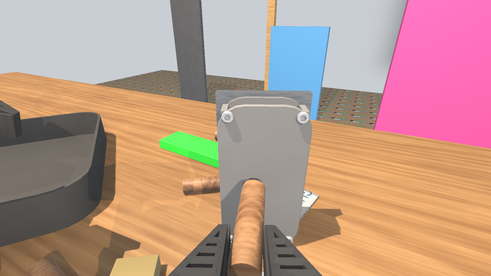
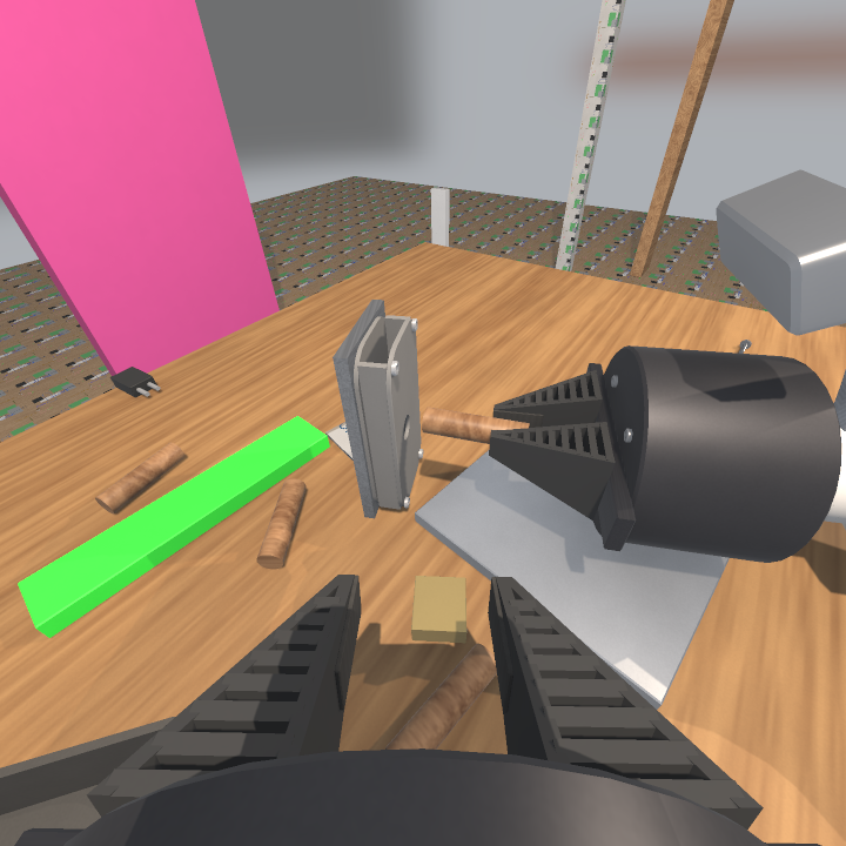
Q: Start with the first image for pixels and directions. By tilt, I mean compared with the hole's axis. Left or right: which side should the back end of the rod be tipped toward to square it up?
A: Right

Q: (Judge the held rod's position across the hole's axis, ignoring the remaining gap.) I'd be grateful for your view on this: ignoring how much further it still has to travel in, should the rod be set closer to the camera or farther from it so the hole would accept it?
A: farther

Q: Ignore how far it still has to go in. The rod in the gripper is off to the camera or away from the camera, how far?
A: To the camera, 5.7 mm.

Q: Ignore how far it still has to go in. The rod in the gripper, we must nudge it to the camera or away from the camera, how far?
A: Away from the camera, 5.7 mm.
